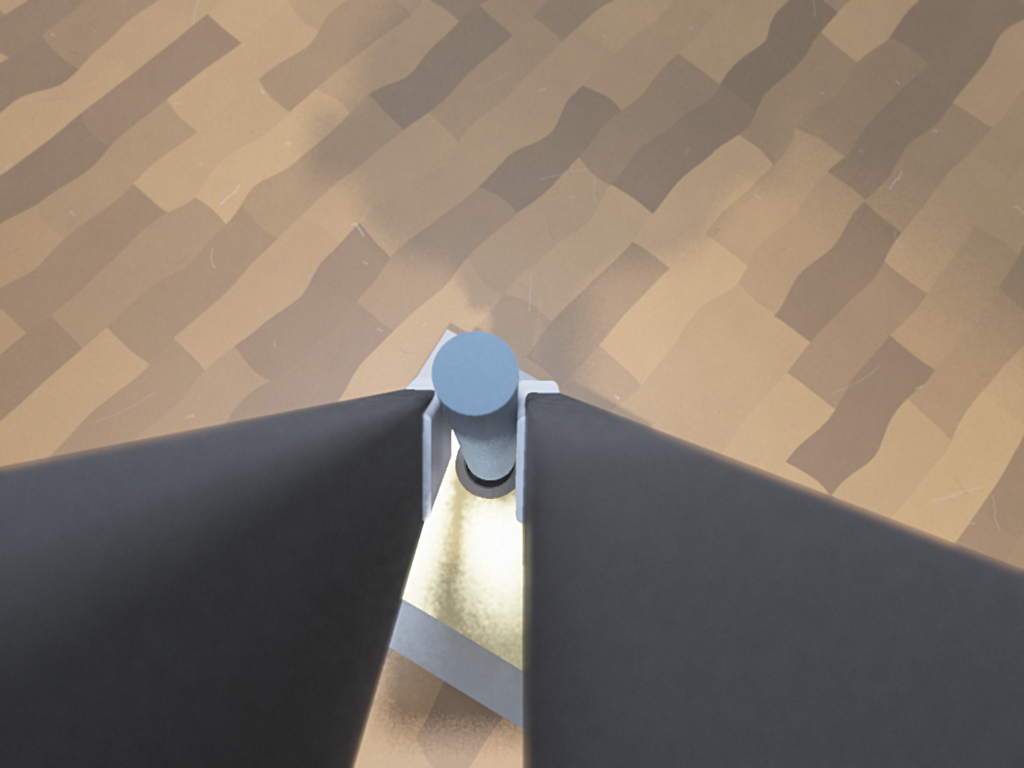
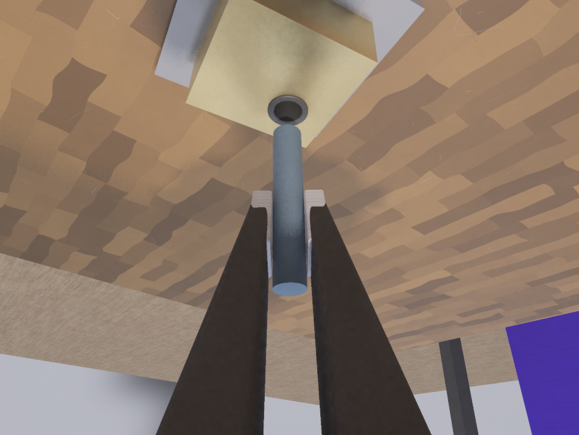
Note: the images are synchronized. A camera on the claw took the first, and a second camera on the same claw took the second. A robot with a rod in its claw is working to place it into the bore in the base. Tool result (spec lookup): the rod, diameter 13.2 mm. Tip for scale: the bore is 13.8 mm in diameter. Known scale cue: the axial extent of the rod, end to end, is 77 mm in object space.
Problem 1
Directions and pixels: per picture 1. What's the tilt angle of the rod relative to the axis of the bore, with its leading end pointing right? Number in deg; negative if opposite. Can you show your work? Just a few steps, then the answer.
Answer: Leading end at (490, 454)
50 mm back along its center line: (482, 412)
If it were straight, that would be at (493, 412)
The difference has a component of 10.4 px left
At about 5.28 px/mm, that's 10.4 / 5.28 = 2.0 mm
Its back end leans asin(2.0 / 50) = 2° that way, so its leading end points right
Answer: 2
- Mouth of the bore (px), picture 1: (490, 462)
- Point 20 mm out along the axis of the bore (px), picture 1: (490, 451)
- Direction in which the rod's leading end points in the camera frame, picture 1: [0.00, 0.26, 0.97]
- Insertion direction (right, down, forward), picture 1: [-0.04, 0.26, 0.96]
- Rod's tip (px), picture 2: (287, 134)
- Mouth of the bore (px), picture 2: (287, 112)
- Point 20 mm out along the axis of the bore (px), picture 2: (286, 143)
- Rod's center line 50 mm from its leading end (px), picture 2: (288, 226)
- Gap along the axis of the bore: 14.5 mm
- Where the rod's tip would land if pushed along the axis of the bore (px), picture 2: (287, 112)
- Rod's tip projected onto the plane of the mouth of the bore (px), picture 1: (490, 463)
